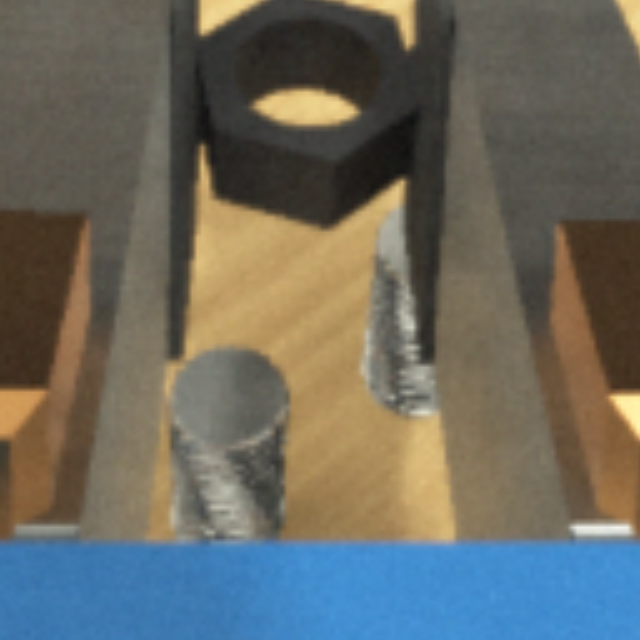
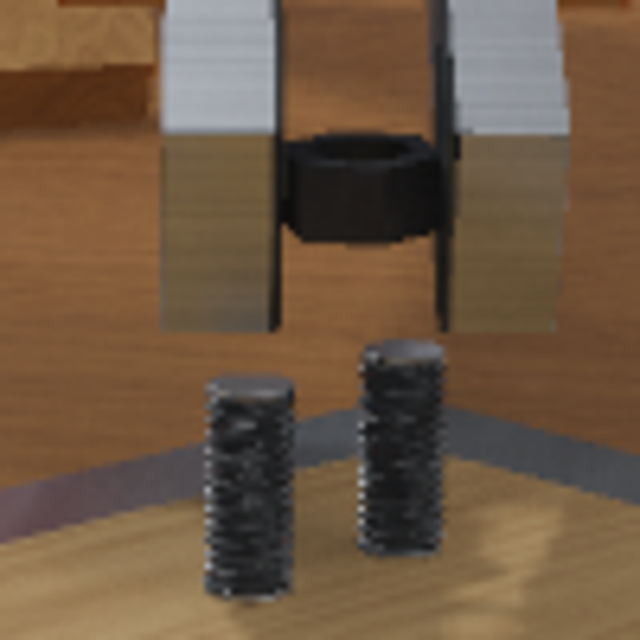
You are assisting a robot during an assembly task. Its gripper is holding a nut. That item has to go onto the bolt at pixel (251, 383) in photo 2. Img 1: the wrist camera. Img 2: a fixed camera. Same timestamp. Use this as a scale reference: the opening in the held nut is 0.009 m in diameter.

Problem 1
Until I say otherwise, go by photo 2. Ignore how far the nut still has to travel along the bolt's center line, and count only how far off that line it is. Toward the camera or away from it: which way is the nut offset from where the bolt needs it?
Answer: Away
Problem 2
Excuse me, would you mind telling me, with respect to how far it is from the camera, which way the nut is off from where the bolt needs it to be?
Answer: Too far from the camera
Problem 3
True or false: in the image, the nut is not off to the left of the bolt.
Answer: True
